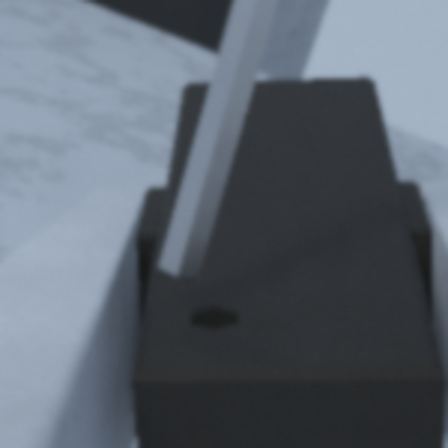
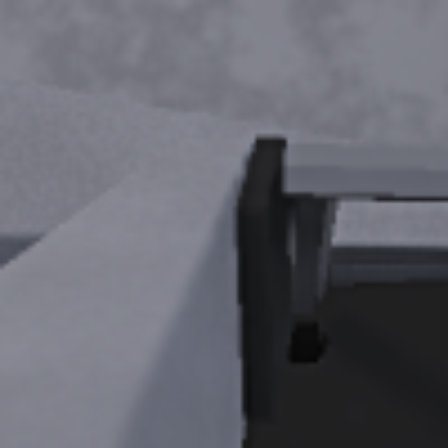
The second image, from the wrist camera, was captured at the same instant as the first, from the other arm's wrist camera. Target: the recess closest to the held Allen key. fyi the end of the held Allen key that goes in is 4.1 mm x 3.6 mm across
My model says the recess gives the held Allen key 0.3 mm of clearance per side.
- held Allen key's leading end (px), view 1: [178, 271]
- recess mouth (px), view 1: [215, 316]
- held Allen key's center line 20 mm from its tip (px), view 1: [240, 57]
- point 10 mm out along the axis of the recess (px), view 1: [210, 211]
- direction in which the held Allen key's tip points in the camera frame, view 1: [-0.25, 0.93, 0.26]
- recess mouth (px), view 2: [304, 342]
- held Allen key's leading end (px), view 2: [302, 295]
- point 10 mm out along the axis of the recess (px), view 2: [297, 299]
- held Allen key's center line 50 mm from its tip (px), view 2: [310, 211]
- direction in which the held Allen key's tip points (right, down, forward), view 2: [0.02, 0.22, 0.97]
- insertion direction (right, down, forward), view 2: [0.10, 0.51, 0.86]
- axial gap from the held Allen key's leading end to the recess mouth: 4 mm
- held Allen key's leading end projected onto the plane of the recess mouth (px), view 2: [305, 313]
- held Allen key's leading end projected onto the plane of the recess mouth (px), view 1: [180, 316]
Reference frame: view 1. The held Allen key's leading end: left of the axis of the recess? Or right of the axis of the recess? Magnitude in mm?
left, 3 mm
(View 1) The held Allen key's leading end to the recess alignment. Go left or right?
right
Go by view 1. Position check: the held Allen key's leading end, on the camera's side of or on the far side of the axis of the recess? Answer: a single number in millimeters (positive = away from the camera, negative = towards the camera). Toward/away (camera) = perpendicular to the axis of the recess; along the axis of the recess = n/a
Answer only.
0
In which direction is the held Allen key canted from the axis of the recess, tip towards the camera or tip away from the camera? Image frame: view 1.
towards
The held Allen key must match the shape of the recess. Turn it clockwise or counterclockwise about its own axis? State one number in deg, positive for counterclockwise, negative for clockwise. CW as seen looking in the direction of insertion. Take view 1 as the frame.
+2.9
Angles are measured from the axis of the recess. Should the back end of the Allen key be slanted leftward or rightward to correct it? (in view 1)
It should be slanted leftward.
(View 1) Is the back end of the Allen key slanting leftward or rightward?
It slants rightward.
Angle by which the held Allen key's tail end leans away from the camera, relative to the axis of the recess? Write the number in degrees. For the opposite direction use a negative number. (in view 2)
-18.1
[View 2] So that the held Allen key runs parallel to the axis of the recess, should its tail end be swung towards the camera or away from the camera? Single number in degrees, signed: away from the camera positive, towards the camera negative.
+18.1
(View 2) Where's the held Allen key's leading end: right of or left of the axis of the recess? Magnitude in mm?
right, 1 mm
